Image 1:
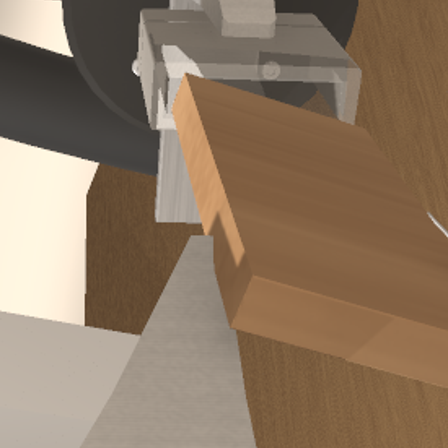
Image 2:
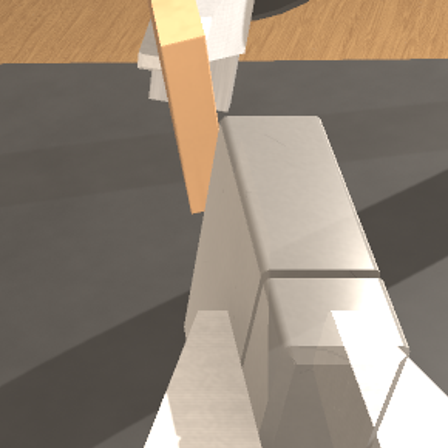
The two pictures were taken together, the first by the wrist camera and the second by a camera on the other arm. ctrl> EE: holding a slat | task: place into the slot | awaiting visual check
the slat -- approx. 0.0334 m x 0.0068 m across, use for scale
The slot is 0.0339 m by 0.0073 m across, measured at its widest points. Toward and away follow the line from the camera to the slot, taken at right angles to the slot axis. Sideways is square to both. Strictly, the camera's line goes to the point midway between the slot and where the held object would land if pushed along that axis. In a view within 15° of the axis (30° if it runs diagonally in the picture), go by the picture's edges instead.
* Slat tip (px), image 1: (268, 118)
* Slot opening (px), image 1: (255, 99)
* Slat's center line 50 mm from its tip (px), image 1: (329, 238)
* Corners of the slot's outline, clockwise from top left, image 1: (169, 78), (344, 83), (338, 120), (166, 115)
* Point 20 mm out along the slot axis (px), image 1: (271, 133)
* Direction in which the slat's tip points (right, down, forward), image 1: [-0.02, -0.46, 0.89]
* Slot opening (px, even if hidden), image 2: (246, 233)
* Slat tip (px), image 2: (198, 131)
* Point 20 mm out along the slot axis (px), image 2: (226, 156)
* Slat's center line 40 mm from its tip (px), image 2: (170, 14)
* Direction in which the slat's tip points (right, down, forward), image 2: [0.00, 0.72, -0.69]
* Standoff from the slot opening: 24.4 mm
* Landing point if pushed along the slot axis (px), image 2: (219, 223)
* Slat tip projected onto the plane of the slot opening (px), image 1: (248, 78)

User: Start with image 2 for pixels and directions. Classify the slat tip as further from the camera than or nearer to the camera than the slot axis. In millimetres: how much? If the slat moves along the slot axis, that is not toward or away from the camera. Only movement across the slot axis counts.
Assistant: Nearer, 3.1 mm

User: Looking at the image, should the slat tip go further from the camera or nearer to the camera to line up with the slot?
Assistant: Further

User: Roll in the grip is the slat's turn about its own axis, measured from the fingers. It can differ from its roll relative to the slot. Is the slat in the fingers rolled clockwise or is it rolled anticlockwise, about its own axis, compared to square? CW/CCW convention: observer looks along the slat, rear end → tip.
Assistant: Clockwise

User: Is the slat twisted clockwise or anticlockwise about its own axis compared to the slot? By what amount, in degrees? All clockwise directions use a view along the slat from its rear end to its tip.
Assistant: Clockwise, 16°

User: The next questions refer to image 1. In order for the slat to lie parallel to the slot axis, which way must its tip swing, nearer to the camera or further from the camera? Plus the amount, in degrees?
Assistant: 0°
